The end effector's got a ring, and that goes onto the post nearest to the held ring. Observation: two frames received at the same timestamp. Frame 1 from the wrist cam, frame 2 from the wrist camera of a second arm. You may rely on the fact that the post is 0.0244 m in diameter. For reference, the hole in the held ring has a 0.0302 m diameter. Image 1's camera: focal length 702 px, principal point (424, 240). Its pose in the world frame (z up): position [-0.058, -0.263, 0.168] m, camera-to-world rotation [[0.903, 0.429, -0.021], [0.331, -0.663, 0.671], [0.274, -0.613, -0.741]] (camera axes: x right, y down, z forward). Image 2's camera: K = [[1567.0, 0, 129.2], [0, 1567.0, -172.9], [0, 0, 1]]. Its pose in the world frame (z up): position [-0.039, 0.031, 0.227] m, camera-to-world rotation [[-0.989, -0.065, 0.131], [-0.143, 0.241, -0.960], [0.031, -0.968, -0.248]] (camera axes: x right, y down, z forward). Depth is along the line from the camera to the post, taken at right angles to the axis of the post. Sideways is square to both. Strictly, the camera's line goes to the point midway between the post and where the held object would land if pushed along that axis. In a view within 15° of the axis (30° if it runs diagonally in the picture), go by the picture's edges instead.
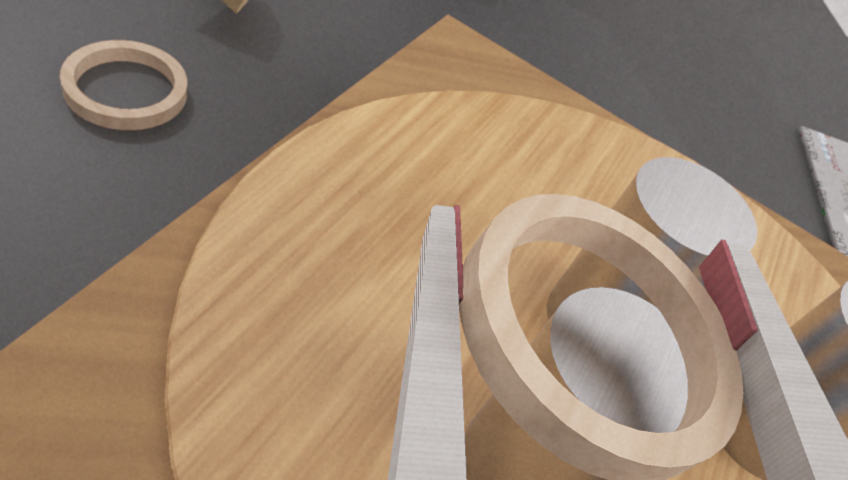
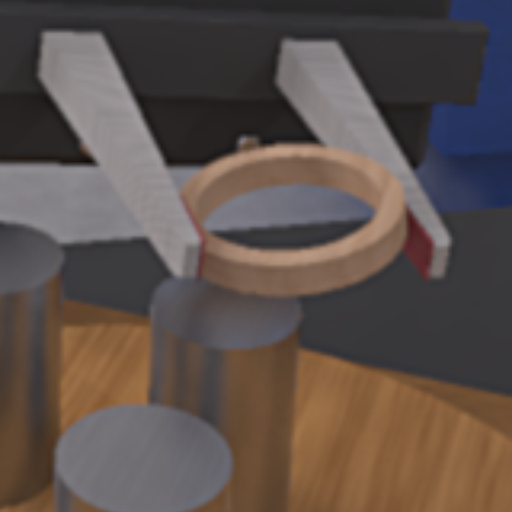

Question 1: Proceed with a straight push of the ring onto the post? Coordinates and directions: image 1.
Not yet. Tilt the ring's upper end 5.9° left and 5.9° toward the camera, pivoting on its leading end. Move the ring 5.4 mm right and 11.4 mm away from the camera. Then push it straight on.
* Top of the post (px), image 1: (627, 356)
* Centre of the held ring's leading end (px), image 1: (589, 336)
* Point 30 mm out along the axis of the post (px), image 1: (756, 228)
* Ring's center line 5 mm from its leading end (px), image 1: (613, 316)
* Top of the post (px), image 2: (226, 306)
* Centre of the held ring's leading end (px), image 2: (290, 231)
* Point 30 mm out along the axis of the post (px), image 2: (235, 136)
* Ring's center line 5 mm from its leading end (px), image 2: (288, 204)
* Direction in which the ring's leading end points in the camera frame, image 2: [0.11, 0.95, 0.28]
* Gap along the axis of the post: 10.0 mm
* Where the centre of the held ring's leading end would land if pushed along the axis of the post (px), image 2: (287, 285)
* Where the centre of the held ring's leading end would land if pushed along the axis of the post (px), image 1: (557, 373)
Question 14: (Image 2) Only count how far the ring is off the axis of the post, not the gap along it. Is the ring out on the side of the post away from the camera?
Yes
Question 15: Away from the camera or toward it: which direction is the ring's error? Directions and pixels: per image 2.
Away from the camera.
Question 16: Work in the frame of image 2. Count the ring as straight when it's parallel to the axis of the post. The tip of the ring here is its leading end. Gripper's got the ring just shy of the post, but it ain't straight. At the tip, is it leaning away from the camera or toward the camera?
Away
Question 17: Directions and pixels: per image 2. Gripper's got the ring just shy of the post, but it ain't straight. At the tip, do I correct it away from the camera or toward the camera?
Toward
